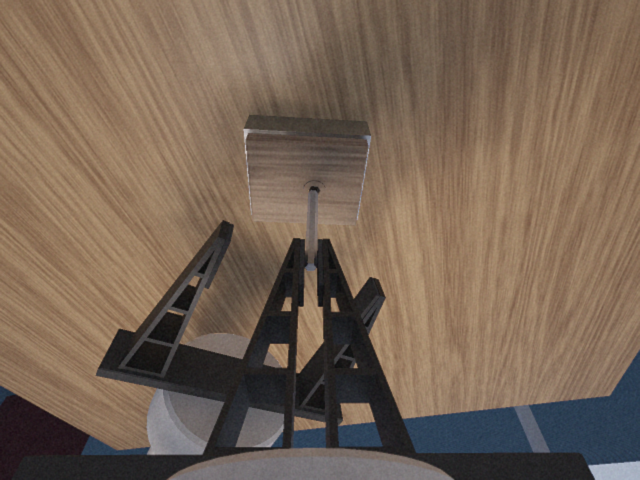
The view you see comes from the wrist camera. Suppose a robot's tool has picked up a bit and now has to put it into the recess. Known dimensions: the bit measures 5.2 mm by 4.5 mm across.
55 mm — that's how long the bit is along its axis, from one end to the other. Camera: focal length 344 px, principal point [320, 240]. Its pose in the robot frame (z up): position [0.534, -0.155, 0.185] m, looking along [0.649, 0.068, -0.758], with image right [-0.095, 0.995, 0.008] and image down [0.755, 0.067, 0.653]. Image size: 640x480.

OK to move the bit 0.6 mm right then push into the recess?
Yes. It's already straight, so go ahead.
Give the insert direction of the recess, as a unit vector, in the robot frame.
[0.00, 0.00, -1.00]
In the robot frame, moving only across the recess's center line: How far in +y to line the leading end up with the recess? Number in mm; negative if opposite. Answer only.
0.6
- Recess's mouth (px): [314, 190]
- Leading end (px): [313, 193]
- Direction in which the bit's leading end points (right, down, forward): [0.00, -0.66, 0.75]
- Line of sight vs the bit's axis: 33.3 degrees
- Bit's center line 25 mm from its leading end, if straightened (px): [312, 222]
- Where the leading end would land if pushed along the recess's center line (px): [313, 191]
